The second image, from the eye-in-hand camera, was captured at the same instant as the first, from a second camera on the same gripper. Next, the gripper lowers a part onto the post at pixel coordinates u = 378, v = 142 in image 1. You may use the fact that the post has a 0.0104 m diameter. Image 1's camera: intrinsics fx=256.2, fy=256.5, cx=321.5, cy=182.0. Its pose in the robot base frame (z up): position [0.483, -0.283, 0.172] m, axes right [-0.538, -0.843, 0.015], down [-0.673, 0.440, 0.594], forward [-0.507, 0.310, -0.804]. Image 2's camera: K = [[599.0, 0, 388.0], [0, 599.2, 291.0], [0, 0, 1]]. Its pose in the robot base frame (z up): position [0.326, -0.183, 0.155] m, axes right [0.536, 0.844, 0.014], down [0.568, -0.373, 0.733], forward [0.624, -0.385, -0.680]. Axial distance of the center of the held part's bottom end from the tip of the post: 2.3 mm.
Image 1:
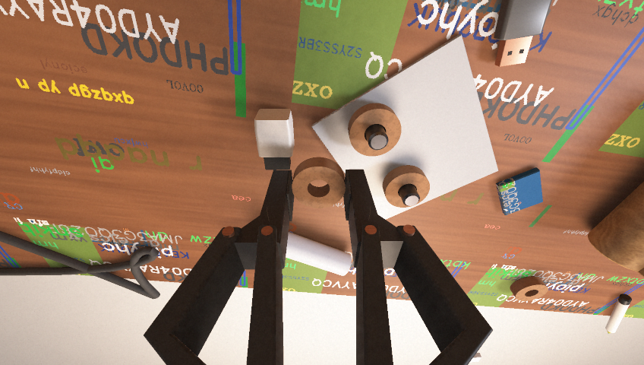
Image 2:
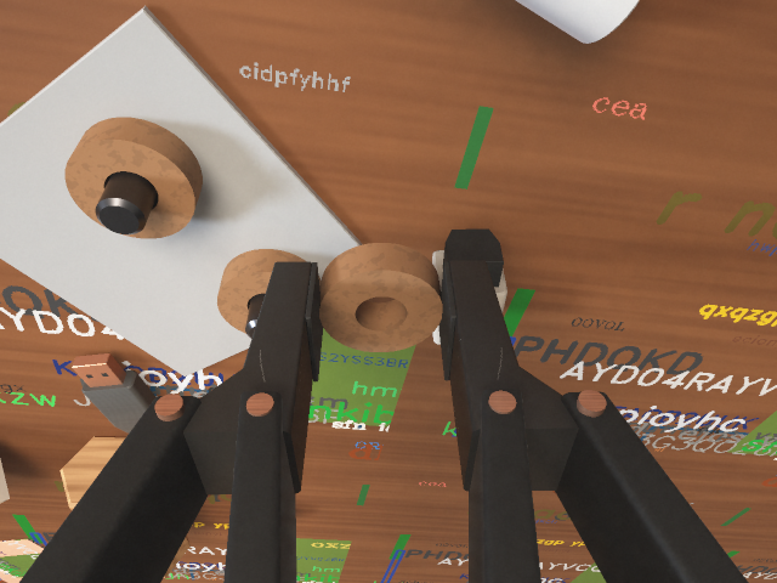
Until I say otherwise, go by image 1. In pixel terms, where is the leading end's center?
(318, 178)

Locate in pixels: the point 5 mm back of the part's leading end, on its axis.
(318, 184)

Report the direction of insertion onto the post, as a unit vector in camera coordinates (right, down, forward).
[-0.01, -0.59, 0.80]

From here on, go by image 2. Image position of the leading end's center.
(380, 286)

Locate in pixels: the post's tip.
(264, 334)

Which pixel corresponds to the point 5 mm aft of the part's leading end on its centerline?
(380, 301)

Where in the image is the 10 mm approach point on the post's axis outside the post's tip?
(259, 365)

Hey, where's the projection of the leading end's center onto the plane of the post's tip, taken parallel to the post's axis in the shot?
(380, 279)

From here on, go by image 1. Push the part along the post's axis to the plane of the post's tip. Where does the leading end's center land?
(318, 176)

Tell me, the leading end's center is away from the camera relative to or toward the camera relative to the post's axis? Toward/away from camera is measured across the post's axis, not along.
away

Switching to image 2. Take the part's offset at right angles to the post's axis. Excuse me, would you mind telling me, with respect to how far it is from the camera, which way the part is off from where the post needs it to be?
Too near the camera

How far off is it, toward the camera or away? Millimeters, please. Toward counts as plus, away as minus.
+24.9 mm
